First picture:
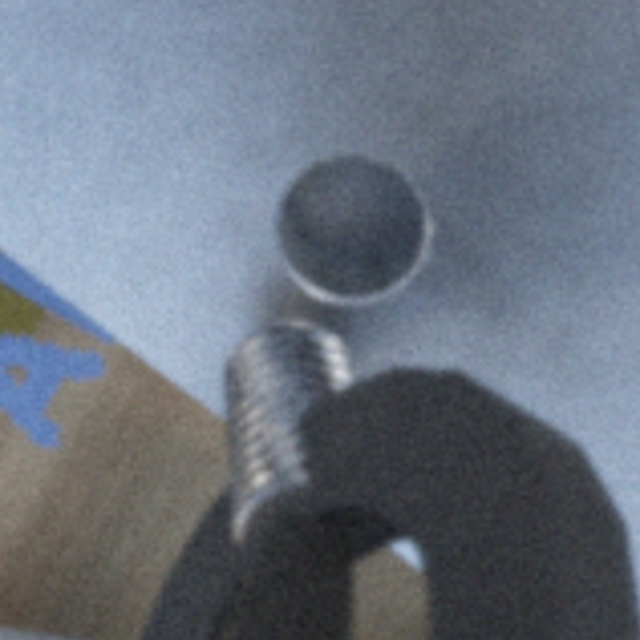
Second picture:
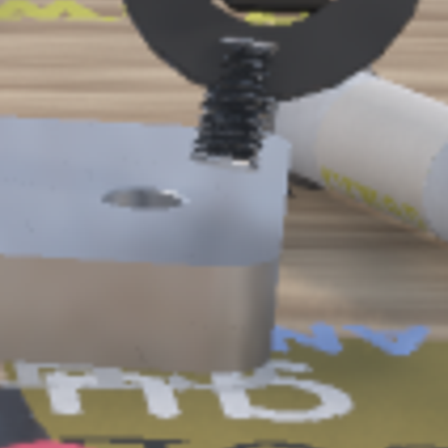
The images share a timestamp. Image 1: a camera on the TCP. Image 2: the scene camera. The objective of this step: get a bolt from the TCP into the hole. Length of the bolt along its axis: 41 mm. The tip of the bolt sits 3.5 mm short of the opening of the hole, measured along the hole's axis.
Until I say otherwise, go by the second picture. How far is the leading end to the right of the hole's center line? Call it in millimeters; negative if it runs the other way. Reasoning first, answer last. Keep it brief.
Leading end at [223, 165], hole at [143, 198]
Gap along the axis ≈ 3.5 mm
Pushed straight in, it lands at [220, 198]
Its miss has a component of 77.0 px to the right
Scale that way ≈ 9.42 px/mm
Offset = 77.0 / 9.42 = 8.2 mm
Answer: +8.2
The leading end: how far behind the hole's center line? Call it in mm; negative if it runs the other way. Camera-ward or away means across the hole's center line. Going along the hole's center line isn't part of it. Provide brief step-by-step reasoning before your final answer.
The second picture: leading end at [223, 165], hole at [143, 198]
The first picture: leading end at [286, 368], hole at [351, 230]
Let g be the gap along the axis, d the offset away from the second picture's camera, and s the offset to the right in the second picture
s ≈ 8.2 mm
In the second picture it looks 3.9 mm out along the axis: 0.97 g + 0.23 d = 3.9
In the first picture it looks -2.9 mm across the axis (right is positive): 0.84 d - 0.54 s = -2.9
Solving: g = 3.6 mm, d = 1.8 mm
Answer: +1.8
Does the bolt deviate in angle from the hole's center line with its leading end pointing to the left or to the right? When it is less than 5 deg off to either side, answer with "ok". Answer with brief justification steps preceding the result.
Leading end at [223, 165]
10 mm back along its center line: [244, 72]
If it were straight, that would be at [231, 72]
The difference has a component of 13.0 px to the right
At about 9.53 px/mm, that's 13.0 / 9.53 = 1.4 mm
Its back end leans asin(1.4 / 10) = 8° that way, so its leading end points to the left
Answer: left
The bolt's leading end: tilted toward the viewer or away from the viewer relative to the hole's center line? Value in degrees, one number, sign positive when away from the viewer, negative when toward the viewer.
-19
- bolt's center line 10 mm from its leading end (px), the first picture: [302, 488]
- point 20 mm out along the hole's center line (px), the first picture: [334, 365]
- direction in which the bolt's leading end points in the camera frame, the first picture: [-0.11, -0.73, 0.68]
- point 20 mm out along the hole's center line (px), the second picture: [158, 11]
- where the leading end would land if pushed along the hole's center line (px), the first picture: [291, 345]
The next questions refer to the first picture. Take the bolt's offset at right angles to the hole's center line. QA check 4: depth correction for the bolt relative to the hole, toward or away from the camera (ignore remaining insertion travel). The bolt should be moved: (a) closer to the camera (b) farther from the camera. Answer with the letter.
a
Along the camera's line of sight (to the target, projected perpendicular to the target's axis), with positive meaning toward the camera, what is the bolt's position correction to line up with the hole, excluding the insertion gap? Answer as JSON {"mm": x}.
{"mm": 8.0}
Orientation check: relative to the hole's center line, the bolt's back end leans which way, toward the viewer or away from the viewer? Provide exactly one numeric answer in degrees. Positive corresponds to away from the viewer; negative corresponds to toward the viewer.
+16
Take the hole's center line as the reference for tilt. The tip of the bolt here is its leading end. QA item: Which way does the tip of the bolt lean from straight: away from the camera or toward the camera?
The tip leans 16° toward the camera.
